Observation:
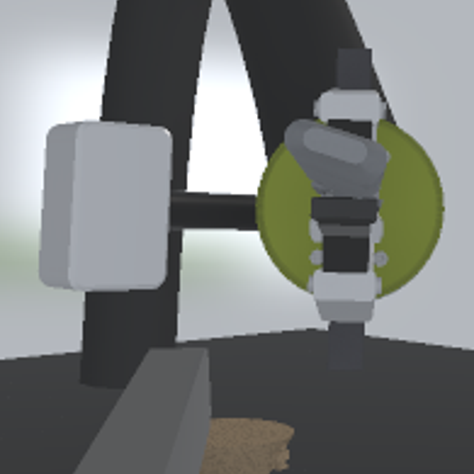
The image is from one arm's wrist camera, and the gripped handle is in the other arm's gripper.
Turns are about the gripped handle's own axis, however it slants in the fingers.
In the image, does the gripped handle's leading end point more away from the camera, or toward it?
Toward
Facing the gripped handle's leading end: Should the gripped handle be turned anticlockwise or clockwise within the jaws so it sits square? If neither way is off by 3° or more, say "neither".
Anticlockwise
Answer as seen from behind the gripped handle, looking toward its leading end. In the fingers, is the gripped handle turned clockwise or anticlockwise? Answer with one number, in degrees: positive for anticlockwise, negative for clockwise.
16
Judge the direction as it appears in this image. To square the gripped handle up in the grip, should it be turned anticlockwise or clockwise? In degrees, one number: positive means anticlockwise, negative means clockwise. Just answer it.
16
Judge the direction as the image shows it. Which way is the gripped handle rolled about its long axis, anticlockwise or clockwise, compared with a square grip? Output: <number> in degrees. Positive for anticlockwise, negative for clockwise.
-16
